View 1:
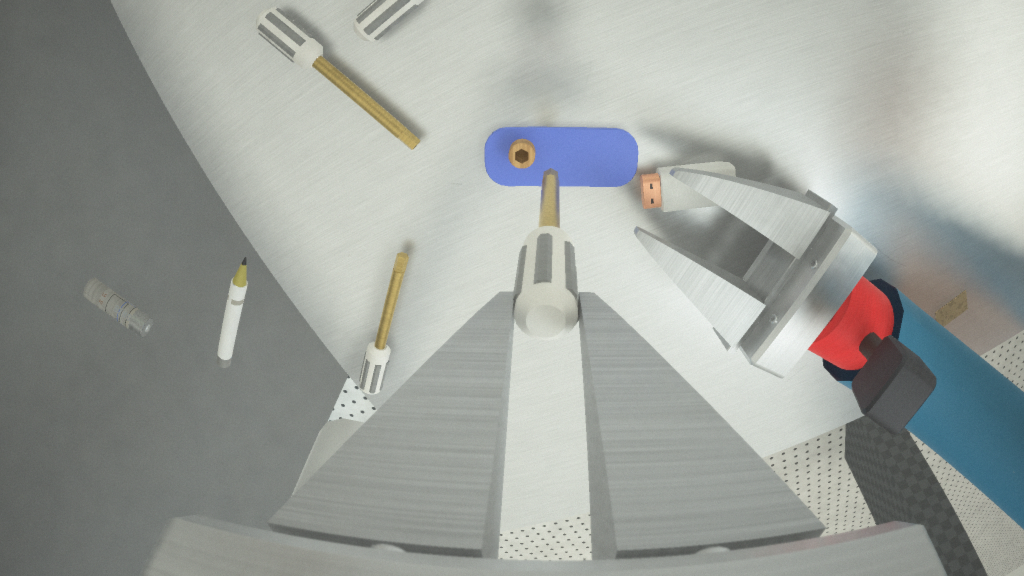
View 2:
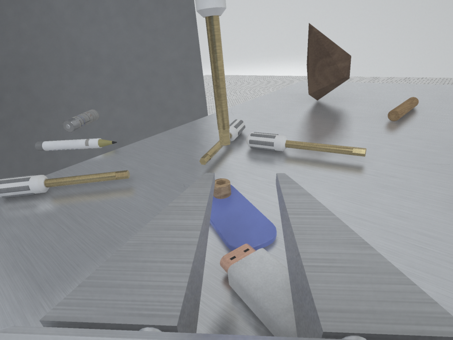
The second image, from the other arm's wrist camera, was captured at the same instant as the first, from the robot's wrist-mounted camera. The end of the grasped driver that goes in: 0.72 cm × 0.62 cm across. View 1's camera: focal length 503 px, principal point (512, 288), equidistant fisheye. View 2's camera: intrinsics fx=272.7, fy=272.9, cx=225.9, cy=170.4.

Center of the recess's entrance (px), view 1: (521, 156)
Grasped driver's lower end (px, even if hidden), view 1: (550, 175)
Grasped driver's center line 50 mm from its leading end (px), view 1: (549, 220)
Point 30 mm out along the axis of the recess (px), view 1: (519, 174)
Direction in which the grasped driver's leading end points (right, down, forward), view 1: [0.08, -0.51, 0.86]
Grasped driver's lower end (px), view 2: (225, 144)
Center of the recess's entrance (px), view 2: (220, 182)
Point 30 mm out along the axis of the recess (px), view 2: (216, 142)
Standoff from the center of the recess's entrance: 33.0 mm
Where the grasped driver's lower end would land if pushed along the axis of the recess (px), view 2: (229, 190)
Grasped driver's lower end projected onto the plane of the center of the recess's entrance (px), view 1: (549, 155)

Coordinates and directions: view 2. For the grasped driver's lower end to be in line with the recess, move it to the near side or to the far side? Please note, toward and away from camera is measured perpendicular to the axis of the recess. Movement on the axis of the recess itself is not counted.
Far side

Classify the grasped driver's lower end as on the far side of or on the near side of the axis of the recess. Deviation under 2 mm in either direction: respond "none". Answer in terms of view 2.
Near side

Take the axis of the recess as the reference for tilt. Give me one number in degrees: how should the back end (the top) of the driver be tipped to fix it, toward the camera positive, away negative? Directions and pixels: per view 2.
+2°

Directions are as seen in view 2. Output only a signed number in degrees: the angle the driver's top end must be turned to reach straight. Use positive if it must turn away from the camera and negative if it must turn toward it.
-2

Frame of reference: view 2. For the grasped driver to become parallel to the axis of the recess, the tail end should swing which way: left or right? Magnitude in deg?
0 degrees

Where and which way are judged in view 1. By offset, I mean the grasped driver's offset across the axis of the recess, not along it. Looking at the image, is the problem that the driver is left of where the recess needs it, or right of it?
It's right of it.

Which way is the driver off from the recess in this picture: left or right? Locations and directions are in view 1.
right
